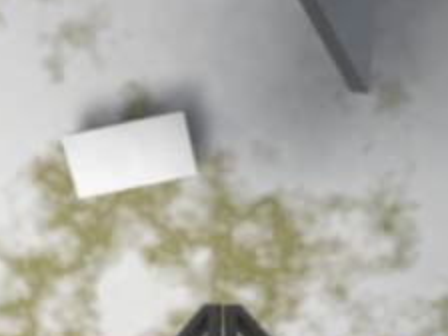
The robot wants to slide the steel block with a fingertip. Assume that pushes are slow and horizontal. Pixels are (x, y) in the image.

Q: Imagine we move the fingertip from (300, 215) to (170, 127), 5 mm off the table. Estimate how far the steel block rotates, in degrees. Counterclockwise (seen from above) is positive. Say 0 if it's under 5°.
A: 20

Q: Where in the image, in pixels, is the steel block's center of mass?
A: (134, 152)

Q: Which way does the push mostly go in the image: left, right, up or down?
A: left
